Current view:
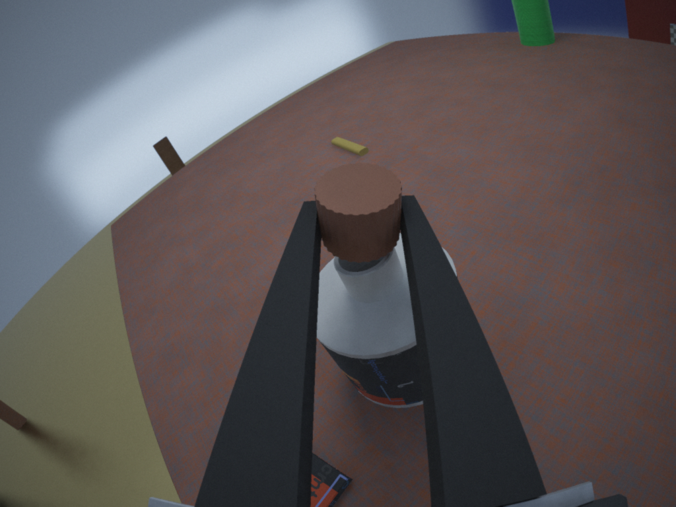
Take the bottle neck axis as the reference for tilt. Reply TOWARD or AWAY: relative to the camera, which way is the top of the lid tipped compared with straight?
TOWARD
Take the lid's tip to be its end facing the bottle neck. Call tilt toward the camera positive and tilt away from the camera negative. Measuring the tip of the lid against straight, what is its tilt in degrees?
-10°
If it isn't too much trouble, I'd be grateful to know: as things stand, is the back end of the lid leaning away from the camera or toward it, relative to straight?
Toward
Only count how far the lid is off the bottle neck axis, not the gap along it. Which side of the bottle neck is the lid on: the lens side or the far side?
the far side
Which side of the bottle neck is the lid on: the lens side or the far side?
the far side
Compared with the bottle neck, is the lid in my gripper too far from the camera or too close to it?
It's too far from the camera.
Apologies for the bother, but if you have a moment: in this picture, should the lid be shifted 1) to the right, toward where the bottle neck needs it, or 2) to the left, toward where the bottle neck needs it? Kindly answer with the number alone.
2
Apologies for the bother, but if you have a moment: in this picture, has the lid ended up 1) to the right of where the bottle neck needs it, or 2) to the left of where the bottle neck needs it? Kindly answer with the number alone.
1
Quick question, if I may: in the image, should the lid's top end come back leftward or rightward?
It should come back 15° leftward.
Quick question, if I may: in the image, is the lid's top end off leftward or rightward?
It is off 15° rightward.
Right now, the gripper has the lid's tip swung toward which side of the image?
Left
